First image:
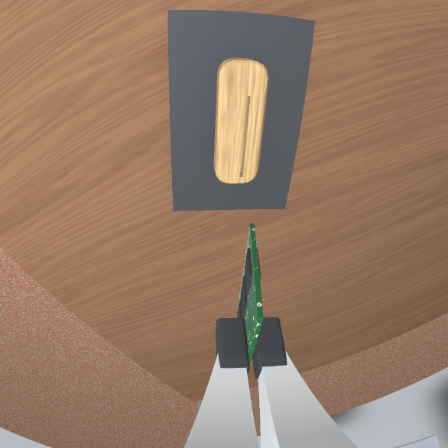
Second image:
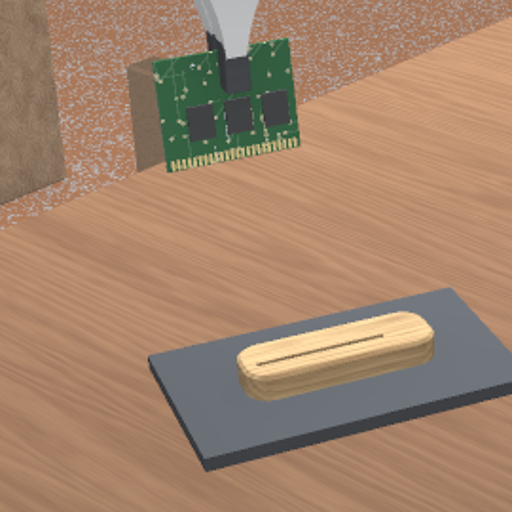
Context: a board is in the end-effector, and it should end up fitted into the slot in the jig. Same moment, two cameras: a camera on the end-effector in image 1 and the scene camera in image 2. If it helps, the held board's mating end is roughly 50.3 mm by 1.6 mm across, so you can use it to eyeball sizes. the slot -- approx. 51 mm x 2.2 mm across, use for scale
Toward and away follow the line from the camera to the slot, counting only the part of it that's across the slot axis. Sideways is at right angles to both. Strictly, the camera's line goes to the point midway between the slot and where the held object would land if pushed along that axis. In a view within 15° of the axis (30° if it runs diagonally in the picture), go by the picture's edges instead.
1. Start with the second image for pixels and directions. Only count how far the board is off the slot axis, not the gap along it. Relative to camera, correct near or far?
Near
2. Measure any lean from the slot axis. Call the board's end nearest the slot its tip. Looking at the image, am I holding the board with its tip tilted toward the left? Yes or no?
No
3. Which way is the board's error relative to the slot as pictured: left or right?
Left
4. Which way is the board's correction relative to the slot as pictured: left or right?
Right
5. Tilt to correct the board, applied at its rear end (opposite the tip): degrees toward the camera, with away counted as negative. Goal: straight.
7.1°
